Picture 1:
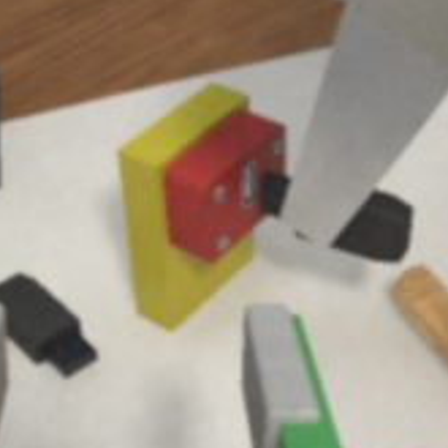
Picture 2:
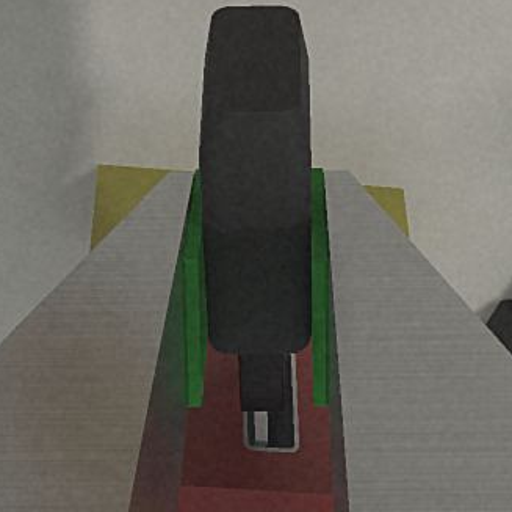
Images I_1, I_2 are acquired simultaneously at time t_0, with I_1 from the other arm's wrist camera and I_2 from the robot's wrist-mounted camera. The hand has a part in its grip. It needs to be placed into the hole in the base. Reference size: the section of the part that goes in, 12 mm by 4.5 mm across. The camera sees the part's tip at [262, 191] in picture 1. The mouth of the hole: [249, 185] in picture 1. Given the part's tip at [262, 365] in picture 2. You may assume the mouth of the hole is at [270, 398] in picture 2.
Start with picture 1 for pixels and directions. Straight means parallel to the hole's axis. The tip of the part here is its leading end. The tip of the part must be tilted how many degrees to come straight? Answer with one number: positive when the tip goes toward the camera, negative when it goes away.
-6°

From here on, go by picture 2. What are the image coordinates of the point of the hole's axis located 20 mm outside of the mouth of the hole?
[296, 268]

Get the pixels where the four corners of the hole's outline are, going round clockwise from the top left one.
[246, 349], [290, 352], [294, 449], [247, 446]

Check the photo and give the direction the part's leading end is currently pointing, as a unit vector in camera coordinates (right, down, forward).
[0.01, 0.82, 0.57]

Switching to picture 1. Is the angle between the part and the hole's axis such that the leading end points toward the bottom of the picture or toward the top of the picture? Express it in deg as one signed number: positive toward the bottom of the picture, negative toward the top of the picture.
6

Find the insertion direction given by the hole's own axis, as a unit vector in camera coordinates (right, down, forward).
[-0.76, -0.37, 0.54]

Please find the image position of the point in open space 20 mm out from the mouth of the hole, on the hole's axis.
[310, 211]

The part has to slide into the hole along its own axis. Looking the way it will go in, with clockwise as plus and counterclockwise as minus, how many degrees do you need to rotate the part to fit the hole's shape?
-2°

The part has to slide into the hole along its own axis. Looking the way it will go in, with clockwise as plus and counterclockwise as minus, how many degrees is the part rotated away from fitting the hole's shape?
+2°

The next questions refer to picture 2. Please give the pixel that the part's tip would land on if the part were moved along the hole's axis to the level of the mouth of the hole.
[258, 388]

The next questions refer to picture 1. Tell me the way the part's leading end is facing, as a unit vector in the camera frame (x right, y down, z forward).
[-0.85, -0.29, 0.45]

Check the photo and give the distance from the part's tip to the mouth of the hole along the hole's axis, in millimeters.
3.6

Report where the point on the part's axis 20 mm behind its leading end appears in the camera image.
[329, 211]

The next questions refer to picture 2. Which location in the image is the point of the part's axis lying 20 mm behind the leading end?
[259, 231]

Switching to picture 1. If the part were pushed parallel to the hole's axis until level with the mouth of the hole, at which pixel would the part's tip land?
[251, 186]

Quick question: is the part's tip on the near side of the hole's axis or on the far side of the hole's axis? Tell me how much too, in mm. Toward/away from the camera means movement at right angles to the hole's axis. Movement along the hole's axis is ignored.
1.7 mm to the far side

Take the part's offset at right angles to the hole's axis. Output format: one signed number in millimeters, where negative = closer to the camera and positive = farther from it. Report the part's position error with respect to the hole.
1.7

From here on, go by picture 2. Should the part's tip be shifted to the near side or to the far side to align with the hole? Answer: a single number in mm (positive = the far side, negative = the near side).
-1.0

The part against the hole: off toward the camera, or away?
away

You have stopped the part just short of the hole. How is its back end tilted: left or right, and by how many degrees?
Left, 8°

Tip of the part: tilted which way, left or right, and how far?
8° to the right
